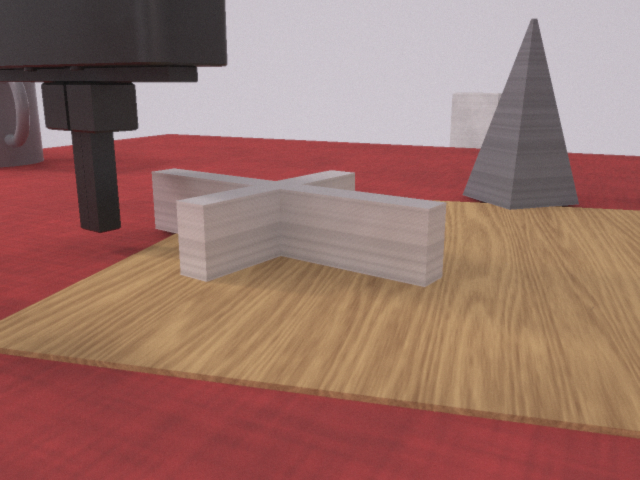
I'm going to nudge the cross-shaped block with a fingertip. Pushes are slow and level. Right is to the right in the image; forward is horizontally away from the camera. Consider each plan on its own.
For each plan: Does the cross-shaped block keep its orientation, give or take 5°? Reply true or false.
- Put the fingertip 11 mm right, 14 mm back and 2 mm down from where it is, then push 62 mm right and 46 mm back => false
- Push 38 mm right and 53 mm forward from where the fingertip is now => false
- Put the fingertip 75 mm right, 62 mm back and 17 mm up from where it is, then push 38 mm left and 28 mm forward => false
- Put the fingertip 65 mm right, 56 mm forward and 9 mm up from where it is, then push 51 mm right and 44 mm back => false
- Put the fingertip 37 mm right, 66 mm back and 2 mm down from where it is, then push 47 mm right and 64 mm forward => true
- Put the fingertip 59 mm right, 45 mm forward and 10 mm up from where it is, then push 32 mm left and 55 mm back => false
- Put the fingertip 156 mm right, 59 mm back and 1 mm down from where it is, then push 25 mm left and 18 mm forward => true
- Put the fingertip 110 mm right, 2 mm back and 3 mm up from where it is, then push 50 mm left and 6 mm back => true
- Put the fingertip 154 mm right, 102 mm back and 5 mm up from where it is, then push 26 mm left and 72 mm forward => false
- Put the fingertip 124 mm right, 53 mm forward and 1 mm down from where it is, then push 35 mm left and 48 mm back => true
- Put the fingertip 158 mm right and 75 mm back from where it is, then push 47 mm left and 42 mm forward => true
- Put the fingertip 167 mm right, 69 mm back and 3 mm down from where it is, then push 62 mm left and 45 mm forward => true
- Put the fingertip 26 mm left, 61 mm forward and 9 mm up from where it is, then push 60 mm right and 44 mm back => true
